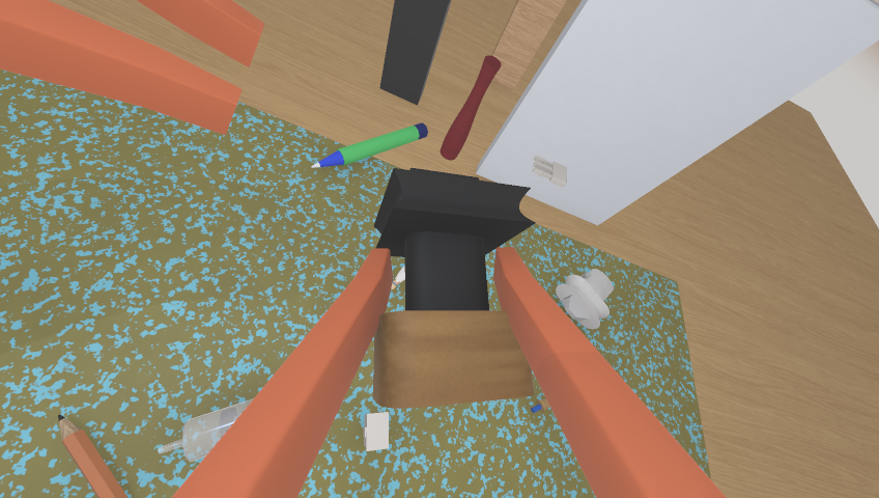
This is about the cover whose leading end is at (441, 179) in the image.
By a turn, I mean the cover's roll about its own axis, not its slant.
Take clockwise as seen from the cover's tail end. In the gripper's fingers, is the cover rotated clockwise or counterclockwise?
clockwise
